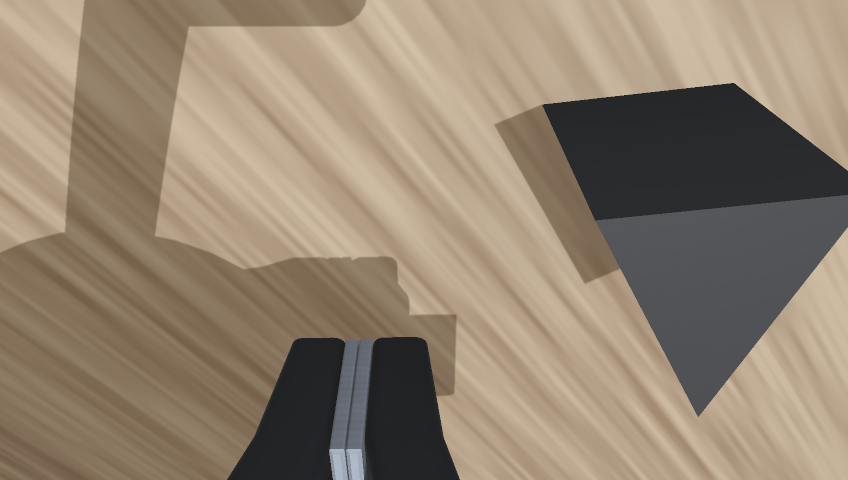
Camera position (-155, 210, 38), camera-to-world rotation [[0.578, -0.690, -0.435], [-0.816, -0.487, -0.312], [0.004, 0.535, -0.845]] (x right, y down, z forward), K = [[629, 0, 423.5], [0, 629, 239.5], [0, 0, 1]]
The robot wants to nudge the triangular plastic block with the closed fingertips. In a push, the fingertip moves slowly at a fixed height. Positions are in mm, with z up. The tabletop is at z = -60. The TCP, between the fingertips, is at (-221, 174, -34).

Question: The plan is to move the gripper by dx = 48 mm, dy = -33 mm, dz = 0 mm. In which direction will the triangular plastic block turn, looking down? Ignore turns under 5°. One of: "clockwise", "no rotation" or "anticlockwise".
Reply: anticlockwise

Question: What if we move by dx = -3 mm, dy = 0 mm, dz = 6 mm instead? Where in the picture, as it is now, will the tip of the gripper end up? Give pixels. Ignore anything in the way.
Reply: (350, 430)

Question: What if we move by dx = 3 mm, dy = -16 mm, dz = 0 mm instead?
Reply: (451, 419)
